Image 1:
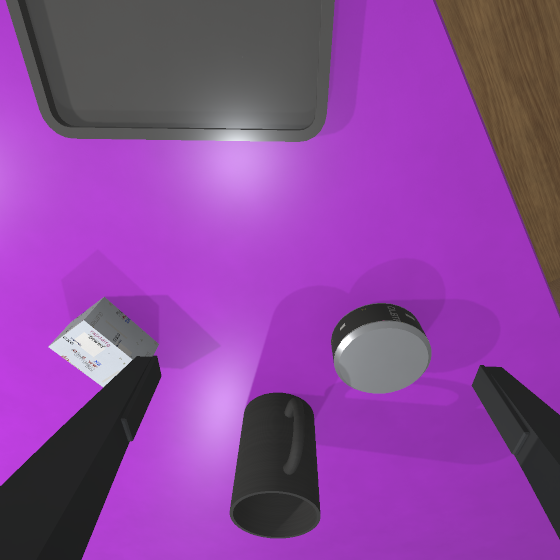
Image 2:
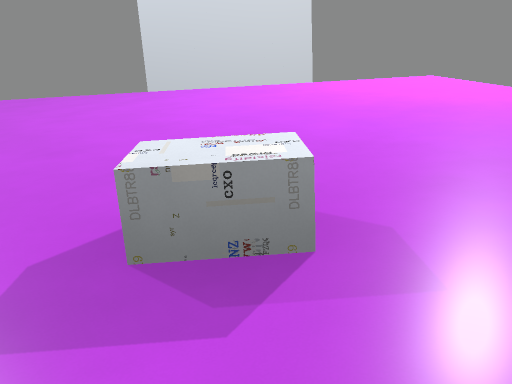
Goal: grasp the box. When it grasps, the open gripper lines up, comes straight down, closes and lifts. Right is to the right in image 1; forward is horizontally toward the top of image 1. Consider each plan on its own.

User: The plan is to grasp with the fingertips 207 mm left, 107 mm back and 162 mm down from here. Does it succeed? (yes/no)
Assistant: no

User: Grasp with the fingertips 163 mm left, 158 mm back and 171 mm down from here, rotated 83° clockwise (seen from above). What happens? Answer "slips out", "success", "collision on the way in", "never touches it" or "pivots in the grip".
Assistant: collision on the way in

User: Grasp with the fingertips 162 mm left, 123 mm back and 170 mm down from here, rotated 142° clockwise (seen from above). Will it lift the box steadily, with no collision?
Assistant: Yes

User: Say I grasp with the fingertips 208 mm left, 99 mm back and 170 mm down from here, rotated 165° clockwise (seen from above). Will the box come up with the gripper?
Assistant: No.

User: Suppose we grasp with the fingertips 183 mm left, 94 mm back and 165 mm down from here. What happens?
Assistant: It slips out as the fingers close.

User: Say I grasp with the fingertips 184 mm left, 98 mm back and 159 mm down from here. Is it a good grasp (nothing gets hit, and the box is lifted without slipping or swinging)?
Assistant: No.
